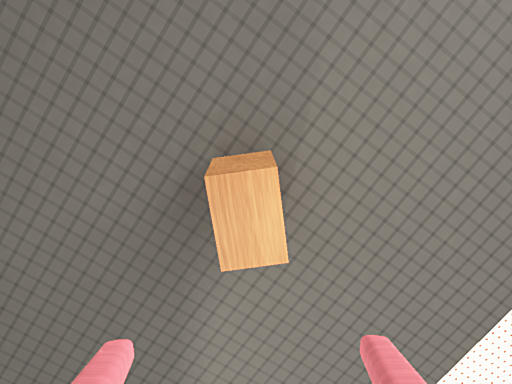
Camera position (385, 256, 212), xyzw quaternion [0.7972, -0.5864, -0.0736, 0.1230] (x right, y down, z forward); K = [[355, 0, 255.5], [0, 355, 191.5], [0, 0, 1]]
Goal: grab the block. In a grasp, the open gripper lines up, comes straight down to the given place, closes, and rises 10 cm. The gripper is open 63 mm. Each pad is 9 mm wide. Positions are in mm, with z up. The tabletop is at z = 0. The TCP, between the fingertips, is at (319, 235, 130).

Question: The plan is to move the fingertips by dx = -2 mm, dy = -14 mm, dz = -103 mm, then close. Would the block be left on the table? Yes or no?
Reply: No
